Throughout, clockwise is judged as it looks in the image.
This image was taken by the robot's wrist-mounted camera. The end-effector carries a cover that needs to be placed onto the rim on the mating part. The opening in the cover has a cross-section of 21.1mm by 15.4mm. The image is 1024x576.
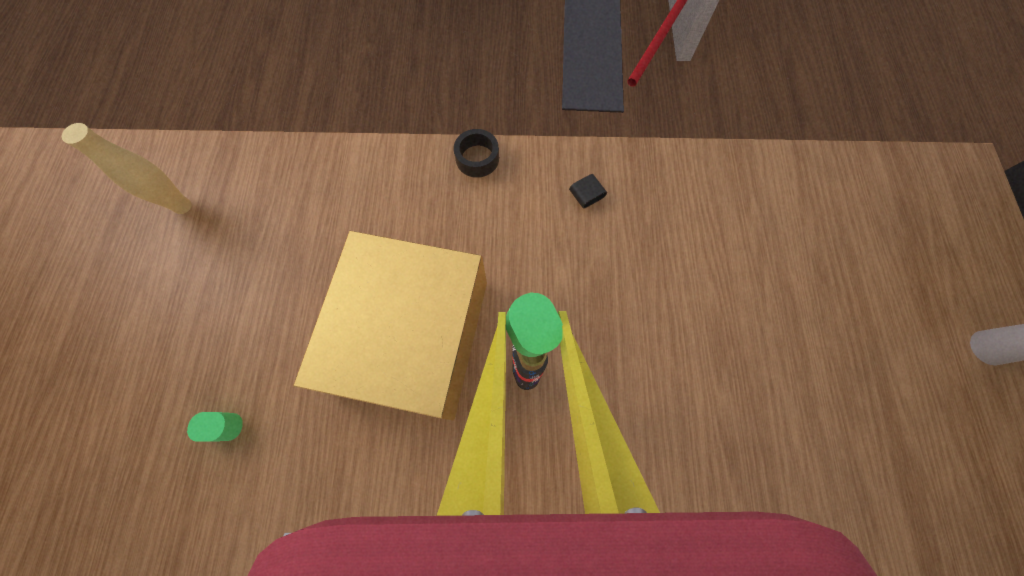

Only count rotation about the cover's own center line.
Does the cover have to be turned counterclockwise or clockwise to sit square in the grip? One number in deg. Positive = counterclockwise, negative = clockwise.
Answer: -25.3
